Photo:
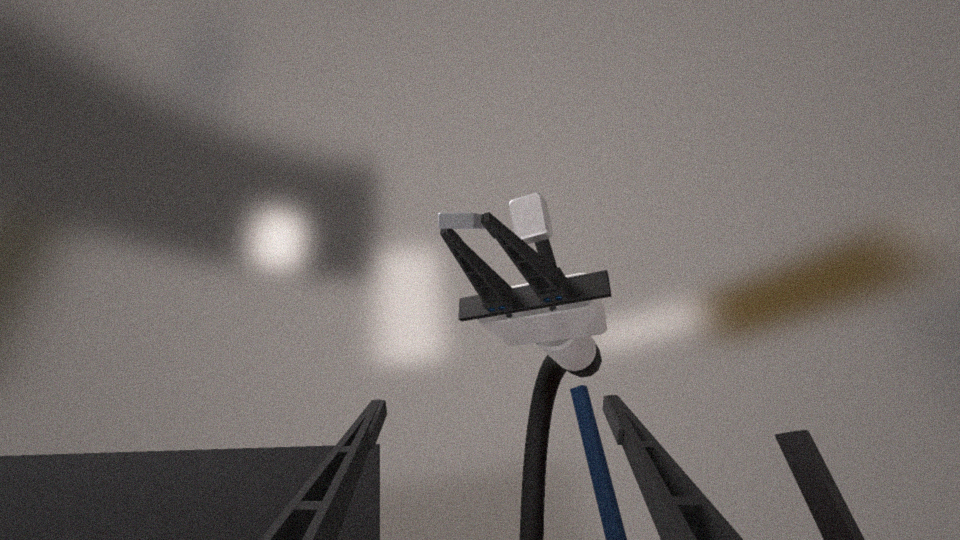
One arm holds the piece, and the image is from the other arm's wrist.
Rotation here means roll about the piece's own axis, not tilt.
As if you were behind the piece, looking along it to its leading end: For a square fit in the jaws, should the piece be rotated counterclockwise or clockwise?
Clockwise

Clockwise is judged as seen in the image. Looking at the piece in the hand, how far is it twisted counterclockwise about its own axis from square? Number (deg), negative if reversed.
-15

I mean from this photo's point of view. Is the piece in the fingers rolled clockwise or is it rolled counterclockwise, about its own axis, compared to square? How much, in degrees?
15° clockwise

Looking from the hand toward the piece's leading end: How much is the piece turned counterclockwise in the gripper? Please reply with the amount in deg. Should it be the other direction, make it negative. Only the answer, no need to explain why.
15
